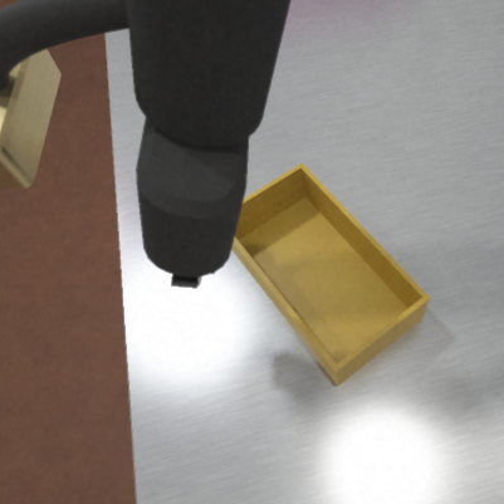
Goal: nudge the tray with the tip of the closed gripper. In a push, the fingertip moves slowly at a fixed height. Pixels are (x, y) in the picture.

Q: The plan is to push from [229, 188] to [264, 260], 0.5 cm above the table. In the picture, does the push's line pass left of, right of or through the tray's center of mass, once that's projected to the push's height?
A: Left of it

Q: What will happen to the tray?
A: It slides, and turns counterclockwise by about 15° (seen from above).
